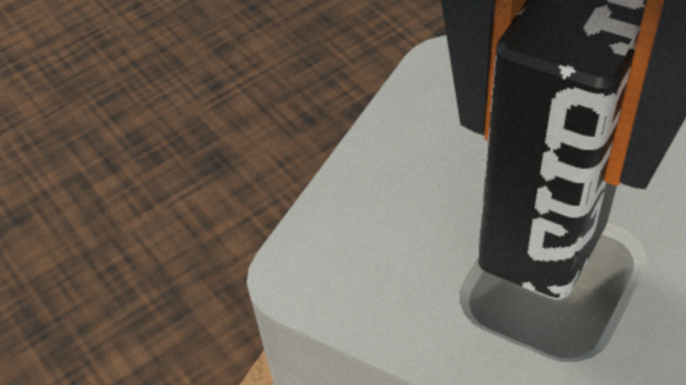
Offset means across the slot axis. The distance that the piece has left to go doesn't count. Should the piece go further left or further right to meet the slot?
right
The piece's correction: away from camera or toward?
Toward the camera.
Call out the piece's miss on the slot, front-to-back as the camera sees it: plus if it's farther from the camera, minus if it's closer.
+0.7 mm
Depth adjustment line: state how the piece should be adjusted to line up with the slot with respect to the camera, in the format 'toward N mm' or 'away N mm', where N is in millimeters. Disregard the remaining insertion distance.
toward 0.7 mm
